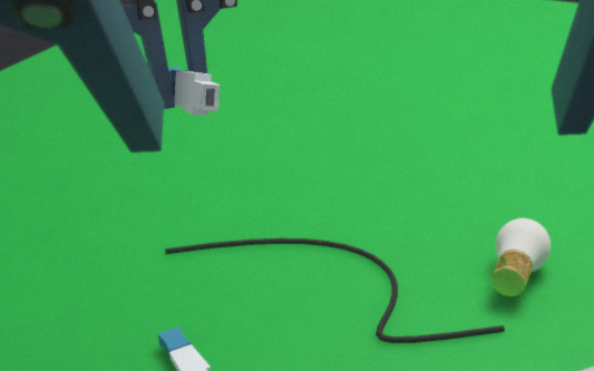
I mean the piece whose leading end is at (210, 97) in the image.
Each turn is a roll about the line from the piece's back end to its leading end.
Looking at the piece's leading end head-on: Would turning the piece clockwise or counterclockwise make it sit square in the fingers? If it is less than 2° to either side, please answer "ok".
Counterclockwise

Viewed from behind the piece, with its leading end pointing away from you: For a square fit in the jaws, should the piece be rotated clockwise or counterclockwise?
Clockwise

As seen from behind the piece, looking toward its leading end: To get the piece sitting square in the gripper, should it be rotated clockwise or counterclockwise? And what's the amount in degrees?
Clockwise, 14°
